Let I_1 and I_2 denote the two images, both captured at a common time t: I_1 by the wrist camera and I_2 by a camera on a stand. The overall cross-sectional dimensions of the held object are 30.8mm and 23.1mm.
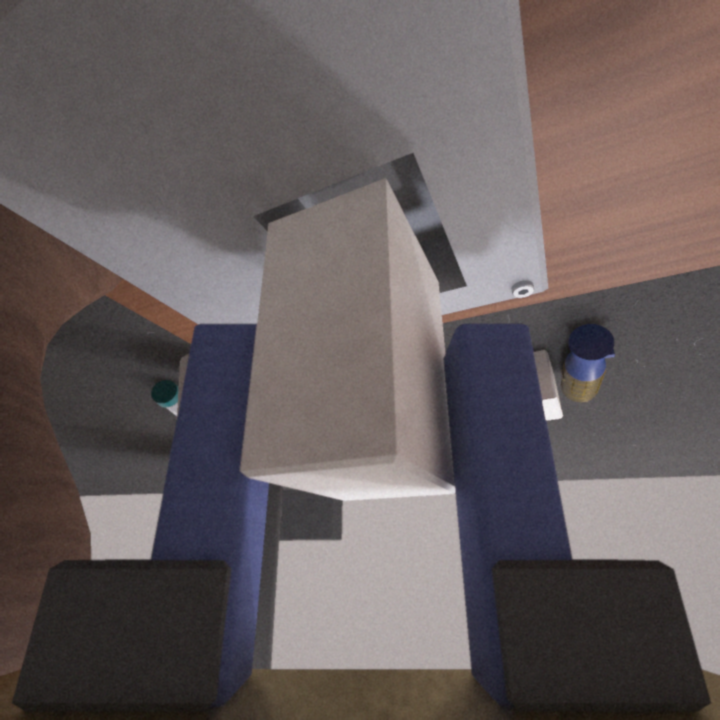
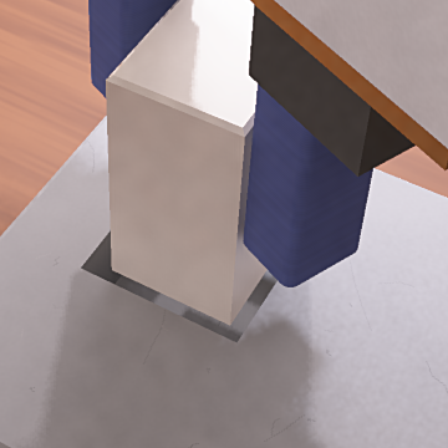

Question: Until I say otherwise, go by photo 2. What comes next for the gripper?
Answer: It's lined up and straight, so slide it straight in.
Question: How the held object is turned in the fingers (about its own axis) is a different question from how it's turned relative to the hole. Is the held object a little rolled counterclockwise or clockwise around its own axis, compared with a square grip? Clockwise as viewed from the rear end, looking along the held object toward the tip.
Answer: Counterclockwise
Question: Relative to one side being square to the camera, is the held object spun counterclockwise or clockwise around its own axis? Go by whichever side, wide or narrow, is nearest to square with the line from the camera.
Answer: Clockwise
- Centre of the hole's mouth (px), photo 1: (372, 255)
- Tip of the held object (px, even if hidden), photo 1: (361, 252)
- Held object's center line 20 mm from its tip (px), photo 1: (362, 339)
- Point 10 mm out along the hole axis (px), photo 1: (373, 296)
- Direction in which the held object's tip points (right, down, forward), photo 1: [0.00, -0.91, 0.41]
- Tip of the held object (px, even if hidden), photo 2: (212, 239)
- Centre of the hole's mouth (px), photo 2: (210, 229)
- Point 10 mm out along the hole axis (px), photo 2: (213, 192)
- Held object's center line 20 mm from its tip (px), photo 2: (217, 162)
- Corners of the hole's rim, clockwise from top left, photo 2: (188, 132), (334, 193), (236, 342), (80, 268)
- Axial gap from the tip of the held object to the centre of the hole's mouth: 0.2 mm
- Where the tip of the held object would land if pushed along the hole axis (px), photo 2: (212, 240)
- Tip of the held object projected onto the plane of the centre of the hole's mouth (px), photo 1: (361, 251)
